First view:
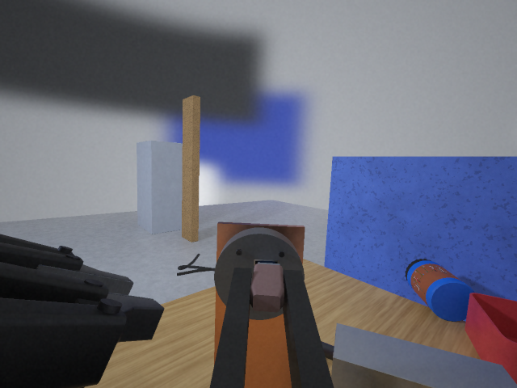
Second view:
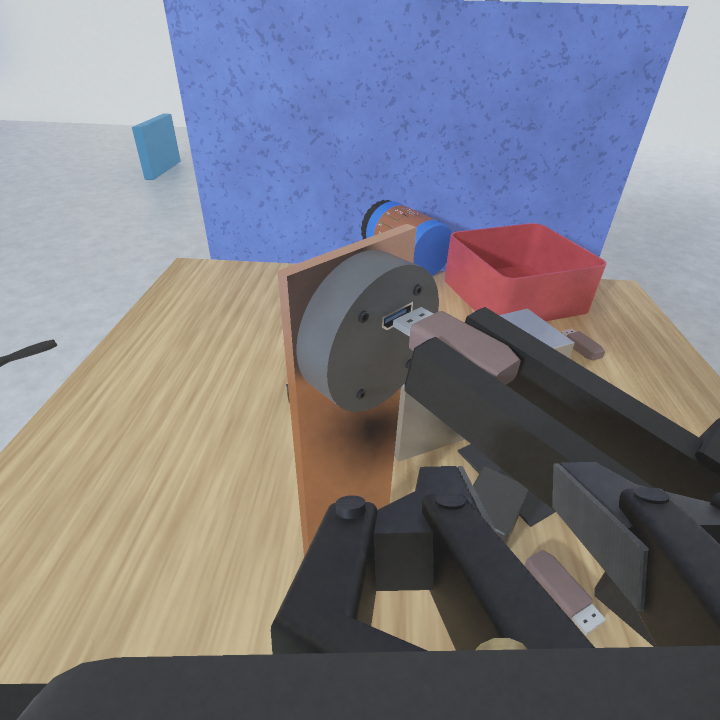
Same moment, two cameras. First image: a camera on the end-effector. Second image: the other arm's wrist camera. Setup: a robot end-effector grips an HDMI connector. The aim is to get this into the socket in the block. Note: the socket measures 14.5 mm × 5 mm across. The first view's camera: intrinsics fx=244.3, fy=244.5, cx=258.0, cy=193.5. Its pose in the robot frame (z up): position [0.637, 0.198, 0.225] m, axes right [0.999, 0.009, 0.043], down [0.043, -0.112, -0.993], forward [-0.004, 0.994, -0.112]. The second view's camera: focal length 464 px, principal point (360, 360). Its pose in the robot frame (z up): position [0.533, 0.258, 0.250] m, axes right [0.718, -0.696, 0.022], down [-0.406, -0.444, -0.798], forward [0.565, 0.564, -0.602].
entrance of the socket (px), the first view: (266, 264)
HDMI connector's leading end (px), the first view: (268, 266)
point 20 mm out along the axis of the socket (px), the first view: (267, 278)
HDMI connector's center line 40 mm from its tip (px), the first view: (266, 300)
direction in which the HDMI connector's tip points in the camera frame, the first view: [0.06, -0.11, 0.99]
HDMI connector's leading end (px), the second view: (406, 318)
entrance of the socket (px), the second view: (397, 317)
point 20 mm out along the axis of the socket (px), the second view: (441, 340)
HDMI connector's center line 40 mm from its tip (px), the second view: (500, 372)
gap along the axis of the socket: 3.1 mm
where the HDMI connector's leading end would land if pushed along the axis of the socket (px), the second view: (400, 314)
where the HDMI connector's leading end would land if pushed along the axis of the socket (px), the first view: (268, 264)
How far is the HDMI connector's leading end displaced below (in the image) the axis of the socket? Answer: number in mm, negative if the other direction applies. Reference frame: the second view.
-1.1
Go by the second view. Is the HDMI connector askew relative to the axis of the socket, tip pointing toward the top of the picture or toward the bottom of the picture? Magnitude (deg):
up, 2°
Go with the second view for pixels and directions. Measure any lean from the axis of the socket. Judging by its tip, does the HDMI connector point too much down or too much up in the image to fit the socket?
up
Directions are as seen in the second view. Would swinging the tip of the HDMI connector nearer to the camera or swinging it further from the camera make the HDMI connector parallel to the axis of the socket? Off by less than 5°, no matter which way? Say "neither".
neither
